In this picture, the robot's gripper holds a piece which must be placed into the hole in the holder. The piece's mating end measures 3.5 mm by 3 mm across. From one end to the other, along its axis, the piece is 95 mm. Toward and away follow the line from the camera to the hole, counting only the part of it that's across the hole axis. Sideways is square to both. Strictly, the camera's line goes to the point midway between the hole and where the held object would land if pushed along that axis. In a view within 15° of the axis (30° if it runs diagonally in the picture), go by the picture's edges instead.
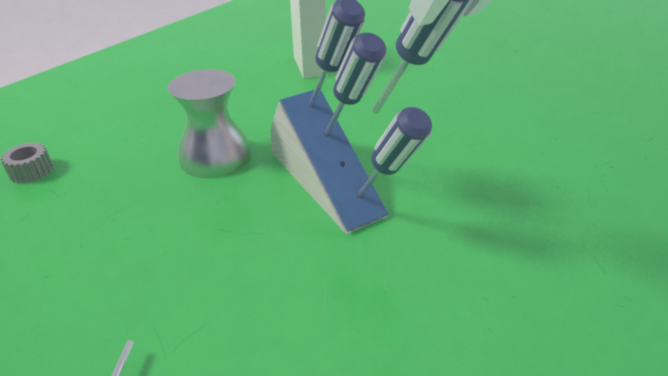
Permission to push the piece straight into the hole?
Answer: Yes. It's lined up and straight, so push it straight in.
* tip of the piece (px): (375,111)
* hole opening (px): (343,164)
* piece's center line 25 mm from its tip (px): (392,84)
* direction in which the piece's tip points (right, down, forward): [-0.25, 0.40, 0.88]
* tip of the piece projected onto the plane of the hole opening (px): (343,164)
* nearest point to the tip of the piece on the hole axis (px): (375,111)
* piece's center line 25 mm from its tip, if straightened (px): (392,83)
